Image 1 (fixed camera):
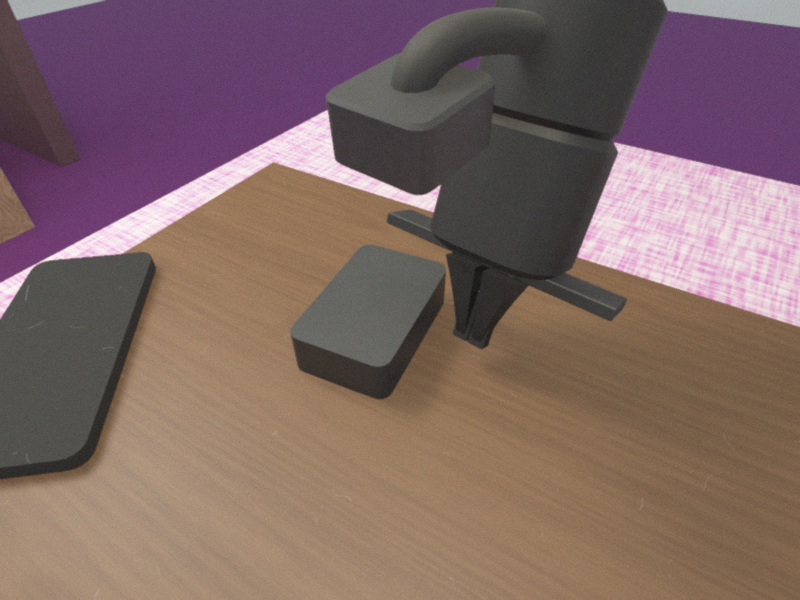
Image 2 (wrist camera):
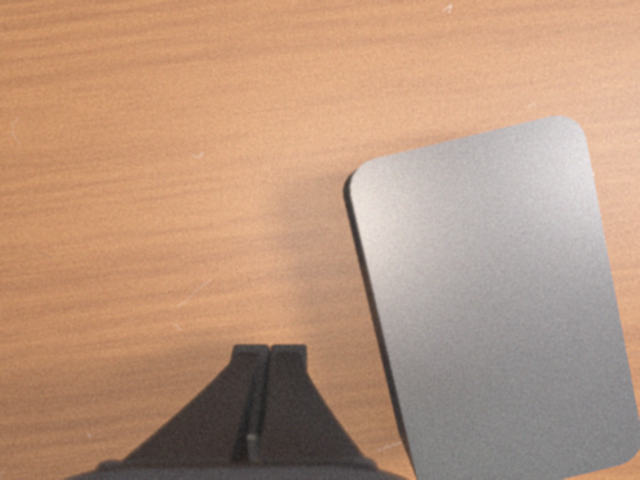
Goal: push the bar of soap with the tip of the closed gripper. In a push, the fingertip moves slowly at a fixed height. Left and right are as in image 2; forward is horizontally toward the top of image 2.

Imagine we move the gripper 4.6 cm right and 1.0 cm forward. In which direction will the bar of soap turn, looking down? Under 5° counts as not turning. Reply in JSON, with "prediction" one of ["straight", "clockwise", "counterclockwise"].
{"prediction": "straight"}
